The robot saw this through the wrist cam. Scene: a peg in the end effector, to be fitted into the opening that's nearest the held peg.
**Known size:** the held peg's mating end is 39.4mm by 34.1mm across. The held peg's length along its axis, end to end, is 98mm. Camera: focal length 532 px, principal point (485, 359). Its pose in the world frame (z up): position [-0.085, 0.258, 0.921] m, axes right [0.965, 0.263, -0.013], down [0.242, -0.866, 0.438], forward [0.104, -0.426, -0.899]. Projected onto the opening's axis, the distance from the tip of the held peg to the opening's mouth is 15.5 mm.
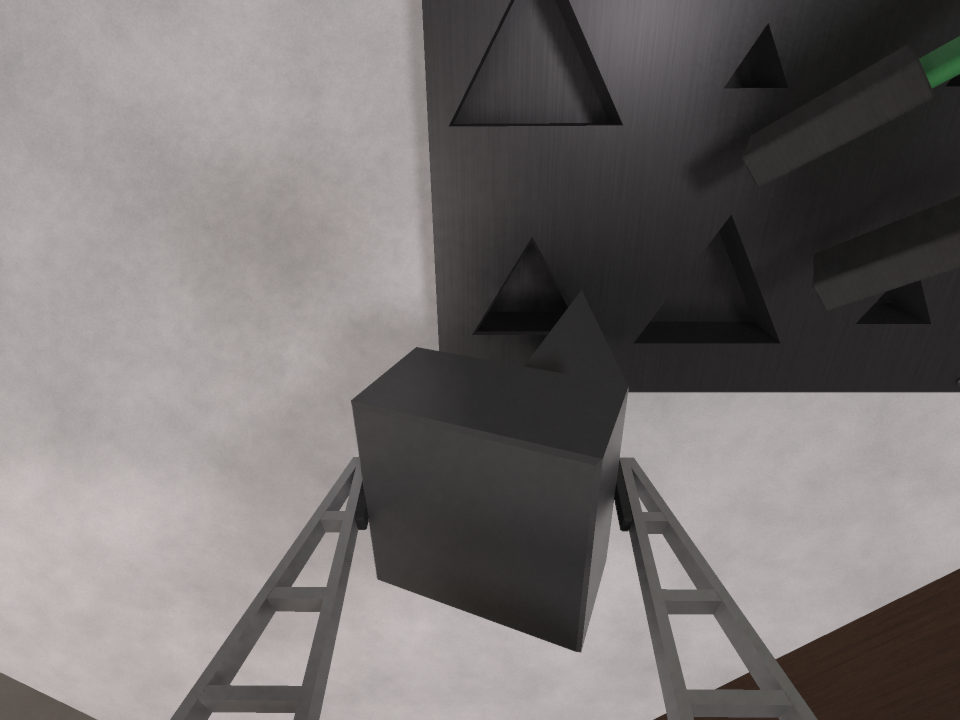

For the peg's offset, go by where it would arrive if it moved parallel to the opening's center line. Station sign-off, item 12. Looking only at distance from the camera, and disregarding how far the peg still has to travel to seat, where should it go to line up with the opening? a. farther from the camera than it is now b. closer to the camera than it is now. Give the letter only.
b

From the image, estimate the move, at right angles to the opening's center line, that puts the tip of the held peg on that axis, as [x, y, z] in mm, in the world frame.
[-19.3, 6.6, 0.0]

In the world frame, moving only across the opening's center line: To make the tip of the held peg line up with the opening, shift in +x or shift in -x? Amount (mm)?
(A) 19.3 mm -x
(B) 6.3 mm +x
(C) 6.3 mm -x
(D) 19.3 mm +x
A

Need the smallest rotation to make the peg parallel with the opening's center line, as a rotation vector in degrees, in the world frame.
[-7, 21, 0]

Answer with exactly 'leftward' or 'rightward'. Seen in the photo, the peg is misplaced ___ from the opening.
rightward

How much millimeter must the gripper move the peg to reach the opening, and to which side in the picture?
12.8 mm to the left

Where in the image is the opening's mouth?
(530, 303)

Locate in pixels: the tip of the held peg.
(577, 348)

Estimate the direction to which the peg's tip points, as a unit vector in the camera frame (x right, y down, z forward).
[0.39, -0.42, 0.82]

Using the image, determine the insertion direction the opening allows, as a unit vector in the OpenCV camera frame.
[0.01, -0.44, 0.90]

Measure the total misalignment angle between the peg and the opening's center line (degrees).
22
